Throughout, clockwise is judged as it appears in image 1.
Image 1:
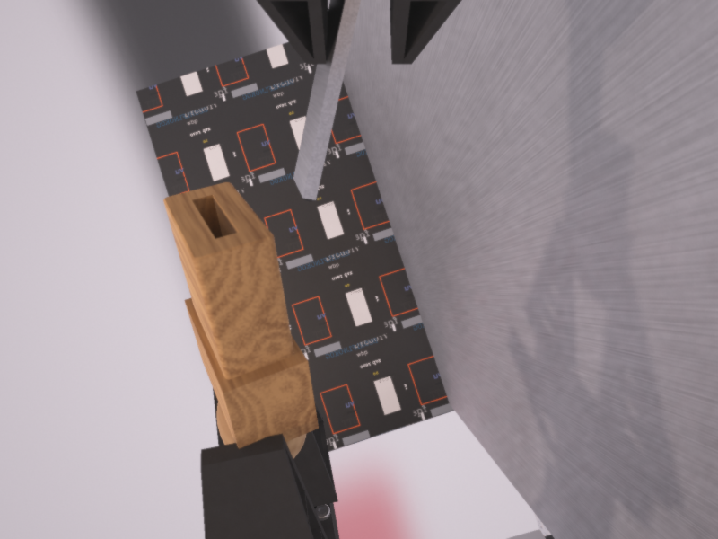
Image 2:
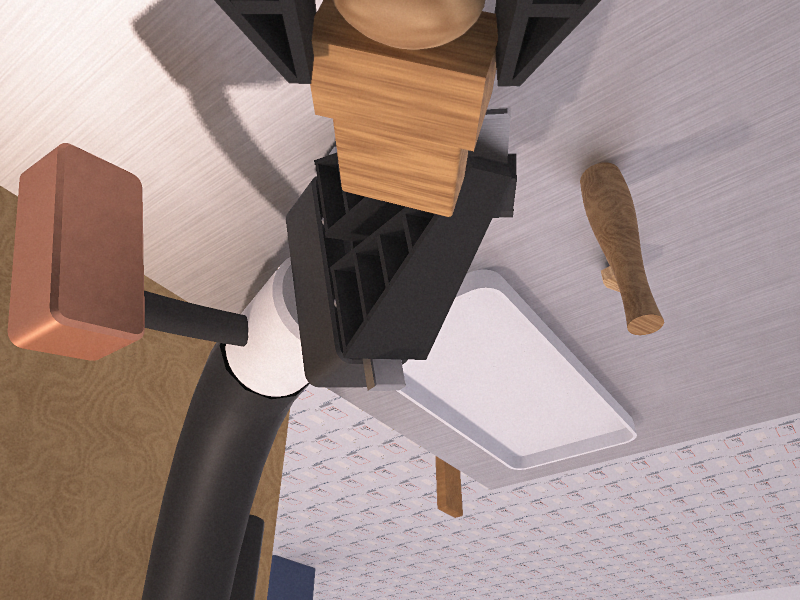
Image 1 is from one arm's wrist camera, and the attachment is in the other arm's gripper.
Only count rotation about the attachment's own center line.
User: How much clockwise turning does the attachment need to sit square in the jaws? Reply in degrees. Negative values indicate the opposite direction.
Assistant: 16
